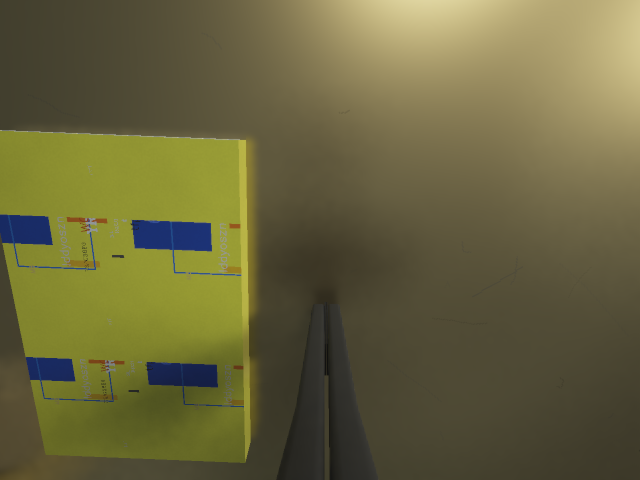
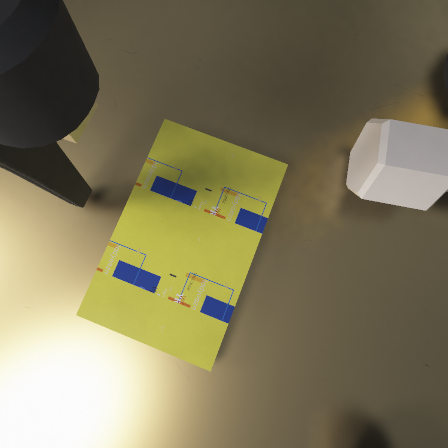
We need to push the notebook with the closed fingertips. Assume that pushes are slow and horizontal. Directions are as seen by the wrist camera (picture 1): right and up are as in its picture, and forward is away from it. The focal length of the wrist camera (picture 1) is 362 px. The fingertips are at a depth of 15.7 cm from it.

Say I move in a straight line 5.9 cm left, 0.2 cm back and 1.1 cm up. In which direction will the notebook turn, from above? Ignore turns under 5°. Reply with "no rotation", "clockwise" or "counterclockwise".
counterclockwise
